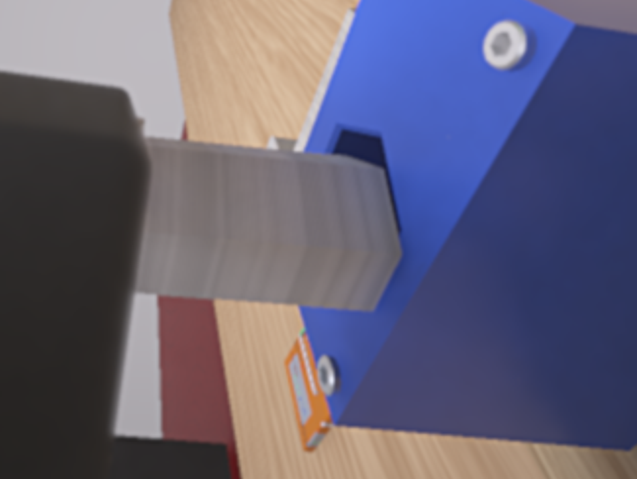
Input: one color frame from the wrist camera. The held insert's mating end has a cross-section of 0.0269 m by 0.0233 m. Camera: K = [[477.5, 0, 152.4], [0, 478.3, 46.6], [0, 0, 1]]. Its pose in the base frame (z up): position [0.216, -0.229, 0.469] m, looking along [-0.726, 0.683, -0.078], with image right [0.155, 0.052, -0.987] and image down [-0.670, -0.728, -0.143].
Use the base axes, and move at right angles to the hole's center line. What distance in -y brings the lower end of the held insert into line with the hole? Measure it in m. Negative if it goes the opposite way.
-0.006
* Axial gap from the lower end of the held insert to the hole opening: 0.001 m
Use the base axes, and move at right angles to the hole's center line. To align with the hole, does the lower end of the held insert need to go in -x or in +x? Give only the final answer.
-x
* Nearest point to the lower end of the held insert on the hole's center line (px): (346, 202)
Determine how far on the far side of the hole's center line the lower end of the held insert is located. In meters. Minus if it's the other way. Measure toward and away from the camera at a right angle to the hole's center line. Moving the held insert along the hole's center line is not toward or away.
-0.004
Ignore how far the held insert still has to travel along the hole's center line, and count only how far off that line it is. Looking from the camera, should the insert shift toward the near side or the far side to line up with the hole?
Far side
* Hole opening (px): (348, 202)
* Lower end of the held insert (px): (357, 226)
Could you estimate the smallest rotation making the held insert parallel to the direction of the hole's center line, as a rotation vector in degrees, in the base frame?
[-1, 2, 0]
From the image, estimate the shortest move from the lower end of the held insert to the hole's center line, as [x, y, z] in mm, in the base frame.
[-1.9, 5.6, 0.0]
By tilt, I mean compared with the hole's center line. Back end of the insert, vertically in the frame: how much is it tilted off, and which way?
2°, down
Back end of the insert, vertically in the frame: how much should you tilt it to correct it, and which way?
2°, up
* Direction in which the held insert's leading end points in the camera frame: [0.99, 0.11, 0.07]
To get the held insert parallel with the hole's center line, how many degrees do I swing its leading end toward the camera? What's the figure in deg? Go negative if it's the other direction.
-1
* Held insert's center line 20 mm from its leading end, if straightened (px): (250, 214)
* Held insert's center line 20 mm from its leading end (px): (249, 217)
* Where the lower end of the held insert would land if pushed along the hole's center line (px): (360, 227)
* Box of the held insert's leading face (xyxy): [326, 157, 399, 306]
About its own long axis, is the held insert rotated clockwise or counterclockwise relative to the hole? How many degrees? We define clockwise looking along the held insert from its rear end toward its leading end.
0 degrees
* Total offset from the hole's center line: 0.006 m
